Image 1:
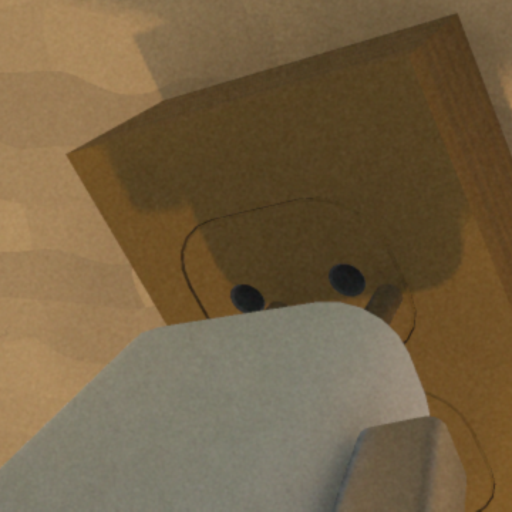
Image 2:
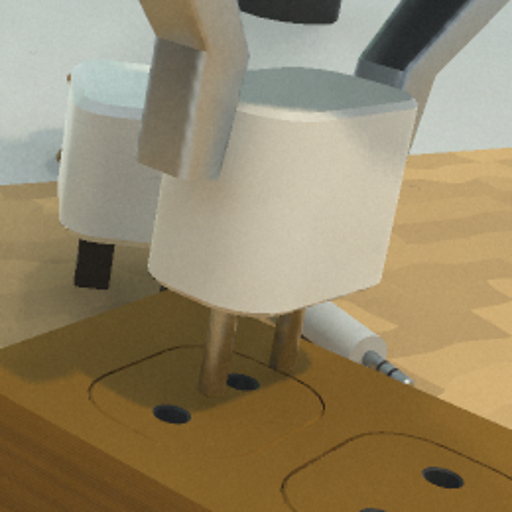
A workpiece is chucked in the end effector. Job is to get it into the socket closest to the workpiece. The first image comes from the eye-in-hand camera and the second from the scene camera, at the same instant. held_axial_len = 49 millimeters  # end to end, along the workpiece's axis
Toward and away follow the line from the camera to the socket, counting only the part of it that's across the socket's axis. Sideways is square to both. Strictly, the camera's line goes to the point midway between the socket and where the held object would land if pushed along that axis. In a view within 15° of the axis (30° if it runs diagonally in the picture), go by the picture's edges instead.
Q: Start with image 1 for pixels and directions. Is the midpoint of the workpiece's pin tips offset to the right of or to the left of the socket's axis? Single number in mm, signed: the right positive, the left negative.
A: 6

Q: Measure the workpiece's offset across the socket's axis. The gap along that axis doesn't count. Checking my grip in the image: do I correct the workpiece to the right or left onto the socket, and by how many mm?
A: Left, 6 mm

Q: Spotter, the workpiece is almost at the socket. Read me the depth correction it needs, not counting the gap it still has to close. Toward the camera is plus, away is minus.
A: -5 mm

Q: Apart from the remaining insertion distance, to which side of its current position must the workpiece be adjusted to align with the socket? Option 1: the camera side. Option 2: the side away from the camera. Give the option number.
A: 2

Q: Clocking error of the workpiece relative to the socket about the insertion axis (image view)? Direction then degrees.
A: CW 3 deg

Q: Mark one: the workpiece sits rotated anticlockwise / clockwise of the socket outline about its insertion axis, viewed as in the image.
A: clockwise

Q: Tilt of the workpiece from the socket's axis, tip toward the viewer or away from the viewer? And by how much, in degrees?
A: 2 deg away
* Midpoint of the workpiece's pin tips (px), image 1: (335, 302)
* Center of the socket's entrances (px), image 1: (296, 290)
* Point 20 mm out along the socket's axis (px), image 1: (221, 383)
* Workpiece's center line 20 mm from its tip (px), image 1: (269, 398)
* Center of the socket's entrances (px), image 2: (207, 397)
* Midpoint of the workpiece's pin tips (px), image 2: (246, 380)
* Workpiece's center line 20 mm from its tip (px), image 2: (267, 266)
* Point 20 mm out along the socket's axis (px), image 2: (226, 284)
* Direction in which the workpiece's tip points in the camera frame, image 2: [-0.12, 0.95, 0.28]
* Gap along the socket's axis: 2 mm
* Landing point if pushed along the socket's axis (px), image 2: (244, 391)
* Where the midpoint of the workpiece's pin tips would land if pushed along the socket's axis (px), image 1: (340, 294)
